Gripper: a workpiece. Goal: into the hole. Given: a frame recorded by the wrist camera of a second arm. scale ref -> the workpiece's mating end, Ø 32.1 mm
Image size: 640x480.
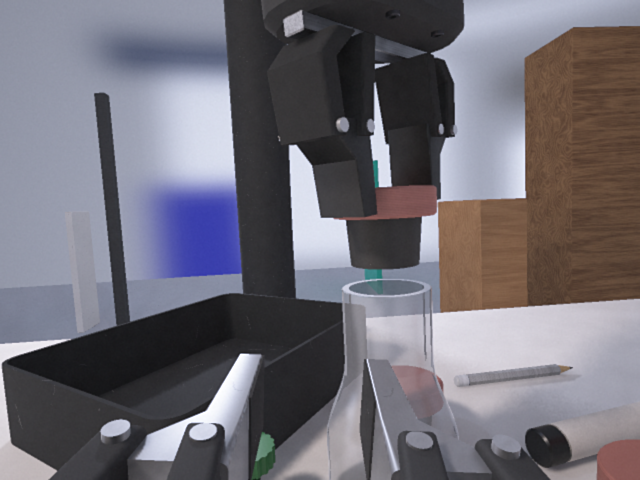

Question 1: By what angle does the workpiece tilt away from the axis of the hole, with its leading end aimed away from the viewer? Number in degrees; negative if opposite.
0
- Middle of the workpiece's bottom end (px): (384, 263)
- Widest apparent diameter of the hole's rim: 76 px
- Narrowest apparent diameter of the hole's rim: 16 px
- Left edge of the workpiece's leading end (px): (351, 264)
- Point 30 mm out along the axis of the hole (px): (383, 218)
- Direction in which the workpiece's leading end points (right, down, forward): [0.05, 0.99, 0.09]
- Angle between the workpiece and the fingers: 5 degrees
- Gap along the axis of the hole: 10.3 mm
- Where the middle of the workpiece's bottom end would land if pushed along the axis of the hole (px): (385, 286)
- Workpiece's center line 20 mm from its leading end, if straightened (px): (383, 218)
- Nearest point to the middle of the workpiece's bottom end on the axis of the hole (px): (385, 263)
